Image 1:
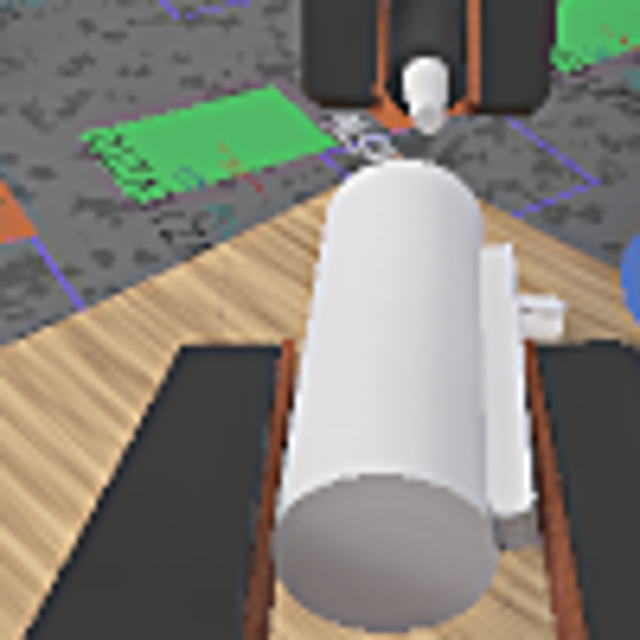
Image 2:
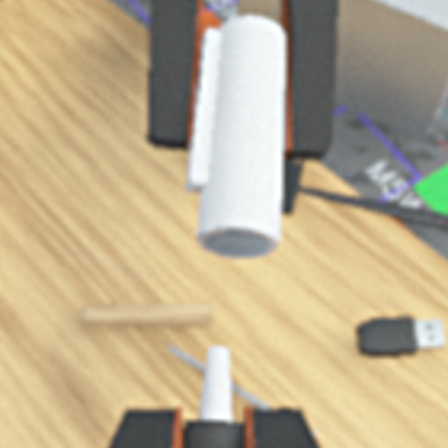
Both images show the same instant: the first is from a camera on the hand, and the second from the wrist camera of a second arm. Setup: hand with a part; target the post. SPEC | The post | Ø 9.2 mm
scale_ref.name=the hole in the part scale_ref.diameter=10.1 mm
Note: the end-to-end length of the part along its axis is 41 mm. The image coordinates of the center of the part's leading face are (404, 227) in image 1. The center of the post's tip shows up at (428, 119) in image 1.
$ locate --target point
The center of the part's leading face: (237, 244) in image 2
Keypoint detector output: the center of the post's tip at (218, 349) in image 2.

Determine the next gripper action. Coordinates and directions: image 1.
Swing the part's tail end 2° right and 2° closer to the camera, pivoting on its leading end. Move the part 2.5 mm right and 2.4 mm closer to the camera. Then slide it straight on.
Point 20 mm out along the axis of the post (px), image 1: (435, 213)
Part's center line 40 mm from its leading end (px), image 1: (384, 551)
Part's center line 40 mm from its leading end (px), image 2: (250, 41)
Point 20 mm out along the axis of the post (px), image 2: (224, 220)
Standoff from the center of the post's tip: 17.2 mm
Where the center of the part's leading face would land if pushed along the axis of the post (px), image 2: (233, 354)
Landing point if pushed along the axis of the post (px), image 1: (402, 145)
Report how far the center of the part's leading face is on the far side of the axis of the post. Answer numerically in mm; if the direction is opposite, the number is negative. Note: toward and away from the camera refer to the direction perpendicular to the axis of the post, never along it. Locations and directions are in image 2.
2.7
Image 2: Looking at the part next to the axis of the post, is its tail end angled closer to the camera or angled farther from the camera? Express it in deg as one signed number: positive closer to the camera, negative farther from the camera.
-3
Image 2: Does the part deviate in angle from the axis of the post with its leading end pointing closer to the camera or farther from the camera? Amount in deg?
Closer, 3°
